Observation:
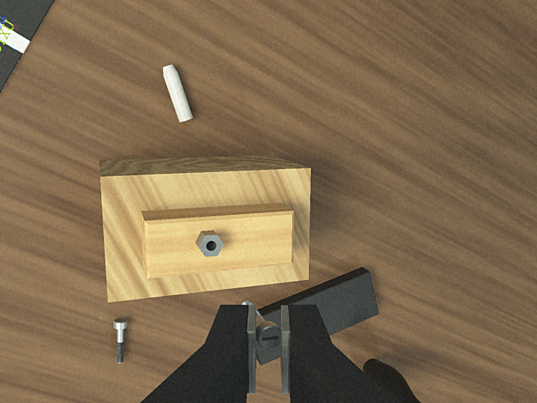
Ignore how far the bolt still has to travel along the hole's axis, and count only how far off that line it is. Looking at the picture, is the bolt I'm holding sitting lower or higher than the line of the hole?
lower

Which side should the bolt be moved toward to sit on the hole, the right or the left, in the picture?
left

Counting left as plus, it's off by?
-3.1 mm
